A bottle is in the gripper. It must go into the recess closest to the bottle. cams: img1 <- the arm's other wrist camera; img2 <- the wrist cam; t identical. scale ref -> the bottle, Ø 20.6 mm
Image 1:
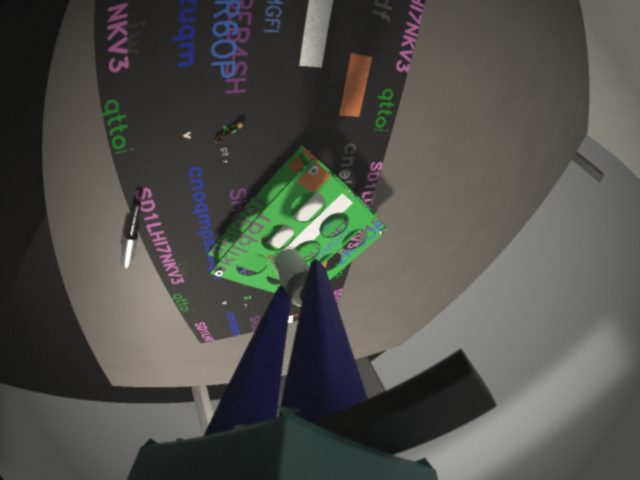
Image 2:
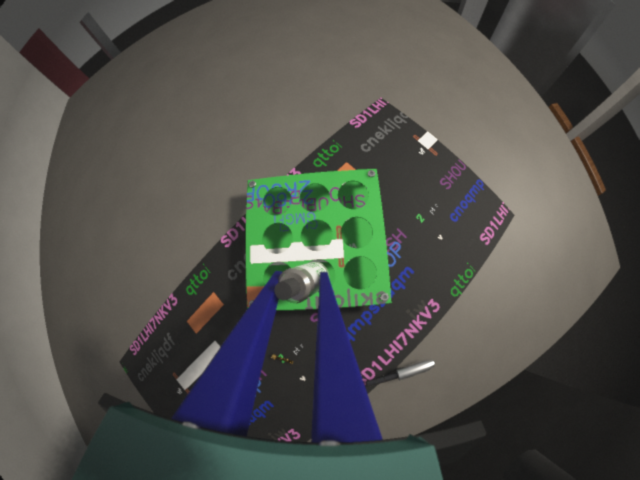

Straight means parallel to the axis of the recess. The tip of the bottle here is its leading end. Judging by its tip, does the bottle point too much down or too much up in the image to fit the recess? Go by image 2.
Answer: up
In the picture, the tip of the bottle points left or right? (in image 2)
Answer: right
